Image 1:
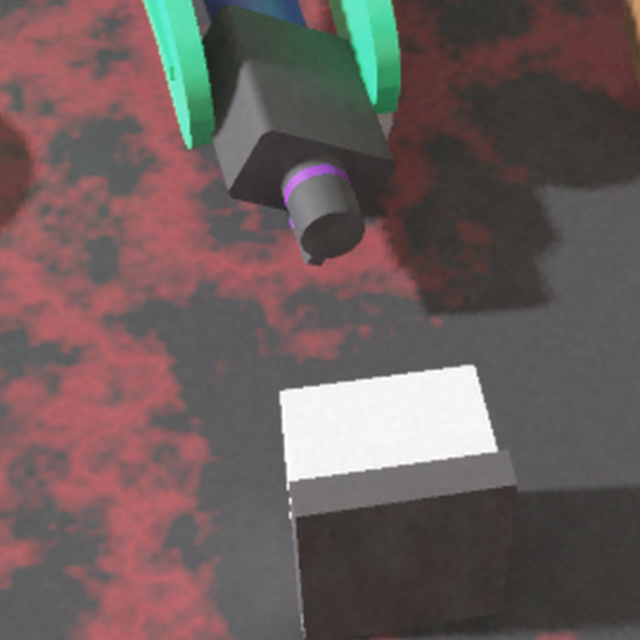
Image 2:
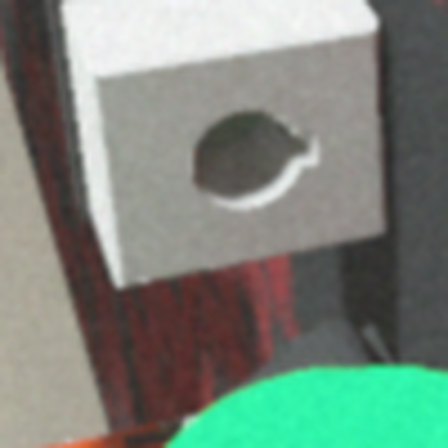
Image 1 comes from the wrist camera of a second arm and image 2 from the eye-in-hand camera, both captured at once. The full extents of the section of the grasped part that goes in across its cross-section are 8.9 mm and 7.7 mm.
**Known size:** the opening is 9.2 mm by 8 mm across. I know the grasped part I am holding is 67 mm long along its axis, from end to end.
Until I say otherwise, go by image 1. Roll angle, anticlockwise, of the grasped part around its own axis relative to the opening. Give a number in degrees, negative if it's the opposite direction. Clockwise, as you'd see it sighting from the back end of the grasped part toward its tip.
29
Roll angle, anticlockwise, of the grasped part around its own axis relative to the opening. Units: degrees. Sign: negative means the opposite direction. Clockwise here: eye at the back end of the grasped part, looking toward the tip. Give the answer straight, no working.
29
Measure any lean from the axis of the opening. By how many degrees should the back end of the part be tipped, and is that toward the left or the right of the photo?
5°, toward the right.
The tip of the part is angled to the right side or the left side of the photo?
It is angled to the right side.
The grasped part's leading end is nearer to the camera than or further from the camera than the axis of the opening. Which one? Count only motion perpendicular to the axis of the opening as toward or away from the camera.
Nearer
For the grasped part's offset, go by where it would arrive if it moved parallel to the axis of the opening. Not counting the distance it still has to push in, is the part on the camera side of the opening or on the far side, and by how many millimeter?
On the camera side, 2 mm.
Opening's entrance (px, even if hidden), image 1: [377, 441]
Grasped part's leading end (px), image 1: [333, 235]
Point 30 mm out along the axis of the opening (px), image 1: [330, 232]
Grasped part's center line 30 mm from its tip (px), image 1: [270, 56]
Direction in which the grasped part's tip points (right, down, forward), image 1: [0.29, 0.82, -0.49]
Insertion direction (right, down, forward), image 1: [0.21, 0.83, -0.52]
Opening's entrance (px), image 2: [246, 159]
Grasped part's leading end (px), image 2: [316, 378]
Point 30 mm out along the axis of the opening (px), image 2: [355, 394]
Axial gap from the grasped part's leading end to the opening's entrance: 28 mm
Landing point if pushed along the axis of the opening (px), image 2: [221, 163]
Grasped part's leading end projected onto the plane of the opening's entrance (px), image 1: [376, 430]
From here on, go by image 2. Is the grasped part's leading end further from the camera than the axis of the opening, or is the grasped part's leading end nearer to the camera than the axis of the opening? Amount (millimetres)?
Nearer, 1 mm
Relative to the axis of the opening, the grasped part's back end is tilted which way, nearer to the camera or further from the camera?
Nearer
